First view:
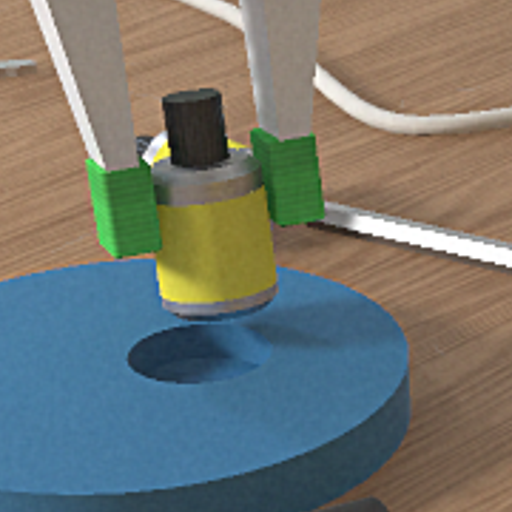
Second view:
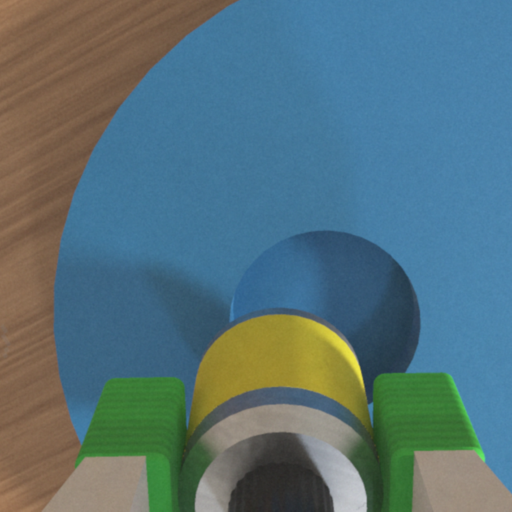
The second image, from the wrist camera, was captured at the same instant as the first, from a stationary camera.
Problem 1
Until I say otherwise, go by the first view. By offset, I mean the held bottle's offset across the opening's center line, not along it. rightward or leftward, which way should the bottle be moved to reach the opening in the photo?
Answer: leftward
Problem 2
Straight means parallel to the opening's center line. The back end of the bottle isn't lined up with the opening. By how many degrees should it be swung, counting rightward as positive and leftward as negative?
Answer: +3°
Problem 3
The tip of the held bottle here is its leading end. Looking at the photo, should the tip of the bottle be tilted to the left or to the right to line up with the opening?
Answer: To the left.
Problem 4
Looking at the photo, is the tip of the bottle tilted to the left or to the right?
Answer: To the right.
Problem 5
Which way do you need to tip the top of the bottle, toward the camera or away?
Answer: toward
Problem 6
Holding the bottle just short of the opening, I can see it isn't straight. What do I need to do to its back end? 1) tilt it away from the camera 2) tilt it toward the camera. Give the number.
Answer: 2
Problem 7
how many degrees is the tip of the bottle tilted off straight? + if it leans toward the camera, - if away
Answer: +7°
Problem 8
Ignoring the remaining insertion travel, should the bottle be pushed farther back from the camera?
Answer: No.
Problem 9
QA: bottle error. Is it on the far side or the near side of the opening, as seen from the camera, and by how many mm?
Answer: Far side, 6.7 mm
